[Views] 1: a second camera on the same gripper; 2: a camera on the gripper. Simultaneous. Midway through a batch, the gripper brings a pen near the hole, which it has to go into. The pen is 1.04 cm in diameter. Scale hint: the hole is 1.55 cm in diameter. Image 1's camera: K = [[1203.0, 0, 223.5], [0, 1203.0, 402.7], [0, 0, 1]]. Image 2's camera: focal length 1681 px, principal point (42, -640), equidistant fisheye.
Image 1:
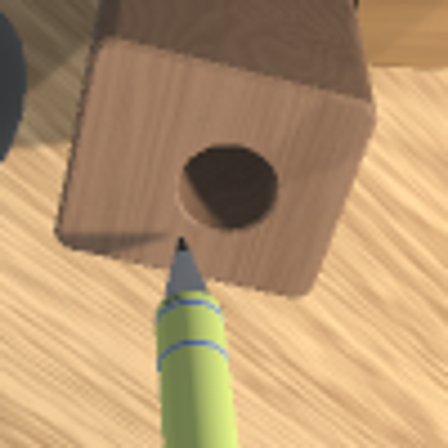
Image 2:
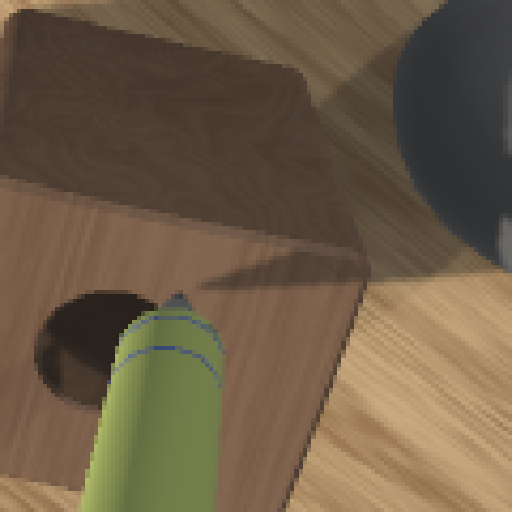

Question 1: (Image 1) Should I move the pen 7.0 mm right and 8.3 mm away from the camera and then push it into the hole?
No. That move goes the wrong way. Swing the pen's tail end 5.1 degrees left and 7.2 degrees toward the camera, pivoting on its leading end. Move the pen 7.0 mm right and 8.3 mm toward the camera. Then push it straight in.
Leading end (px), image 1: (181, 239)
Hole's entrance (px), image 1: (226, 190)
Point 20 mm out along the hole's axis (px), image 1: (226, 261)
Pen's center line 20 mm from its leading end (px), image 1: (189, 326)
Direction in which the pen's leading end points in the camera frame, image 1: [-0.09, -0.74, 0.66]
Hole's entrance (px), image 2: (110, 353)
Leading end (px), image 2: (179, 296)
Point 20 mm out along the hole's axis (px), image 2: (110, 447)
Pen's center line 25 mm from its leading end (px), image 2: (166, 383)
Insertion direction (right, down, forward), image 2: [0.04, 0.08, 1.00]
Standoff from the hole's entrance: 1.8 mm
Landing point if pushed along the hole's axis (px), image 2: (178, 289)
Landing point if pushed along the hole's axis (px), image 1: (181, 233)
